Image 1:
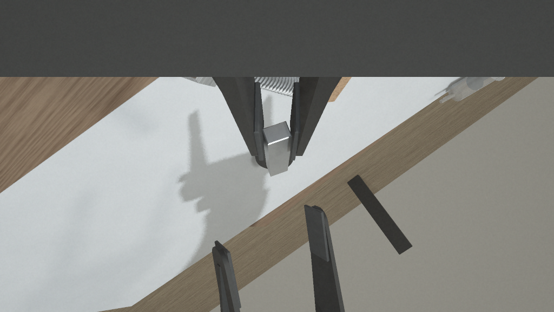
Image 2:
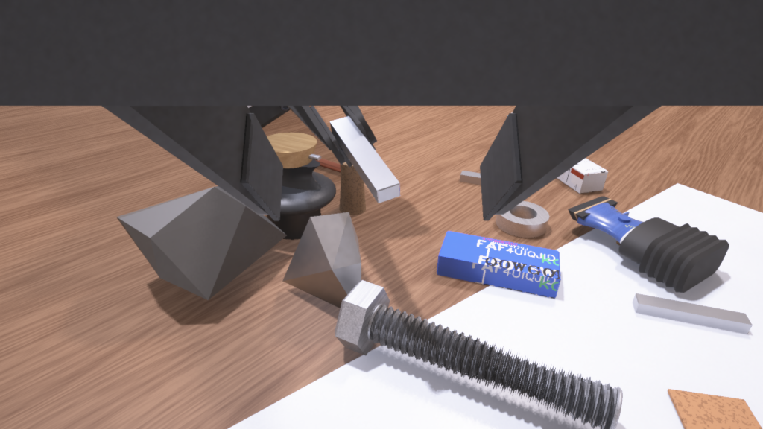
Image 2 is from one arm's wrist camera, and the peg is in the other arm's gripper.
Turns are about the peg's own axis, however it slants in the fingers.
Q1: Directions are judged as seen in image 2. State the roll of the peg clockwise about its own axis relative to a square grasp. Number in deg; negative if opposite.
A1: 20
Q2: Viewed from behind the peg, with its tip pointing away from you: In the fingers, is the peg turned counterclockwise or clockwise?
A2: counterclockwise
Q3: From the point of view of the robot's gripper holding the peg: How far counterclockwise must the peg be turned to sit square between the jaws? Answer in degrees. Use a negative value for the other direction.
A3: -20
